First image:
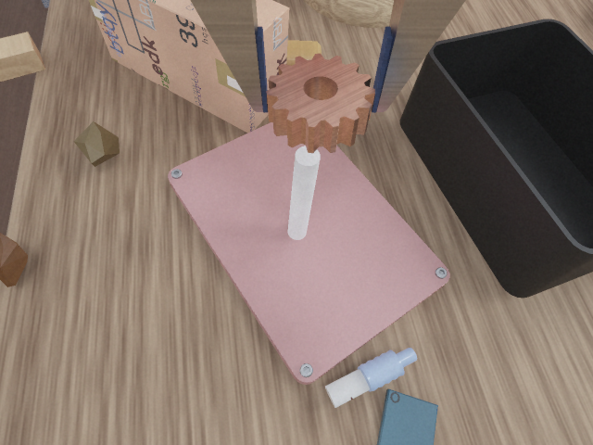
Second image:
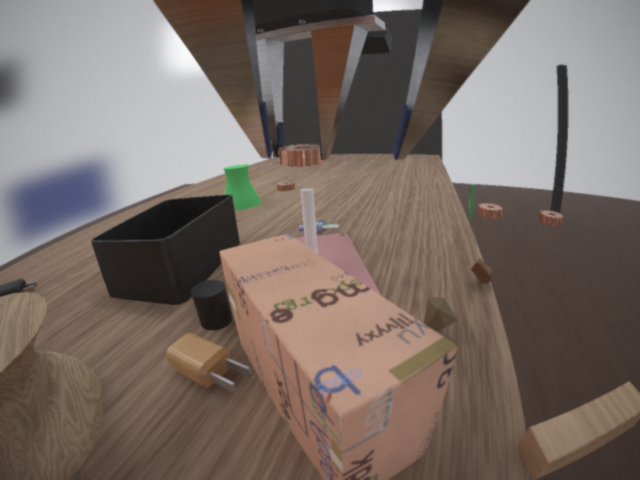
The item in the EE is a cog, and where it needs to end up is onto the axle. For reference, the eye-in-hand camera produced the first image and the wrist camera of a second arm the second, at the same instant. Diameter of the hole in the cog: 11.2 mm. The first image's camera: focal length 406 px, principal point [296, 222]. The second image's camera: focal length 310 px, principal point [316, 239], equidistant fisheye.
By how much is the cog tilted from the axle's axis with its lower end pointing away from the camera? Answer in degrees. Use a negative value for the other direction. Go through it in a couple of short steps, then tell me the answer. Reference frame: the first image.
If it were straight, the cog would be seen about 44° from end-on
It's seen about 46° from end-on
Its rear end leans 46 - 44 = 2° away from the camera, so its lower end points towards the camera
Answer: -2
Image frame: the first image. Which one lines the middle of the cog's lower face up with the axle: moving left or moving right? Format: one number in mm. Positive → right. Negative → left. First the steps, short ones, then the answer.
Lower end at [318, 115], axle at [307, 155]
Gap along the axis ≈ 21.8 mm
Pushed straight on, it lands at [312, 154]
Its miss has a component of 4.8 px right
Scale that way ≈ 2.54 px/mm
Offset = 4.8 / 2.54 = 1.9 mm
Answer: -1.9
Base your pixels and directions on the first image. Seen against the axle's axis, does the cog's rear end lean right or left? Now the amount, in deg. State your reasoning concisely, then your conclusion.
Lower end at [318, 115]
10 mm back along its center line: [320, 92]
If it were straight, that would be at [322, 93]
The difference has a component of 2.1 px left
At about 3.07 px/mm, that's 2.1 / 3.07 = 0.7 mm
Its rear end leans asin(0.7 / 10) = 4° that way, so its lower end points right
Answer: Left, 4°
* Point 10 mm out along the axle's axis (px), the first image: [310, 139]
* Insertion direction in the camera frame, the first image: [-0.06, 0.48, 0.87]
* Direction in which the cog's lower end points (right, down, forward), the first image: [0.00, 0.52, 0.85]
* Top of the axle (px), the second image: [306, 189]
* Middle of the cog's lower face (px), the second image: [302, 162]
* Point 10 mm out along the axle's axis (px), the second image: [305, 177]
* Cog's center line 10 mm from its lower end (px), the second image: [301, 149]
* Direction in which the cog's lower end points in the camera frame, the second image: [0.04, 0.90, 0.43]
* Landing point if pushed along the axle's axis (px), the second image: [304, 189]
